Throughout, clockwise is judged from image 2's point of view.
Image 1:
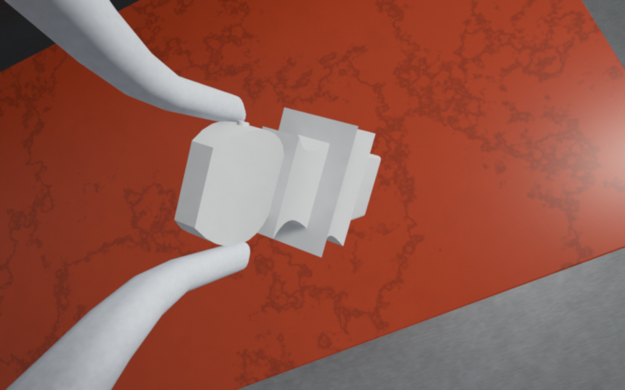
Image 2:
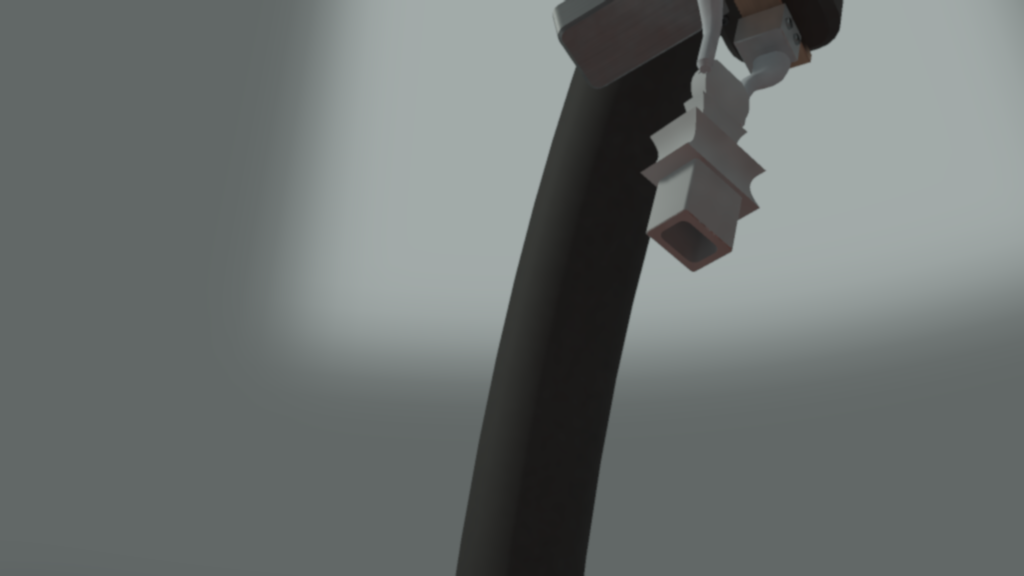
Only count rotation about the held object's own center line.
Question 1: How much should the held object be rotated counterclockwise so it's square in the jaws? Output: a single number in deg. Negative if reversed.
-18
